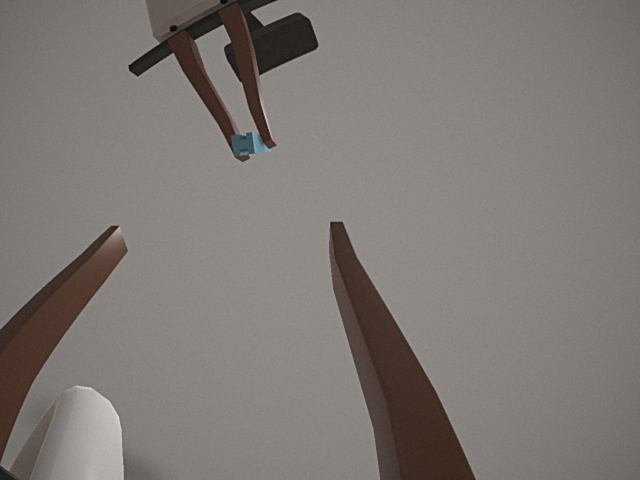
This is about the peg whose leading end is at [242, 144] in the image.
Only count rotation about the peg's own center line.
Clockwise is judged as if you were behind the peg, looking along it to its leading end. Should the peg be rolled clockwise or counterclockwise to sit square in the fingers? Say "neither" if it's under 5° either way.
Clockwise
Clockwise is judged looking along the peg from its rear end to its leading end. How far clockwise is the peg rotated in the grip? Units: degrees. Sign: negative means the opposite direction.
-17
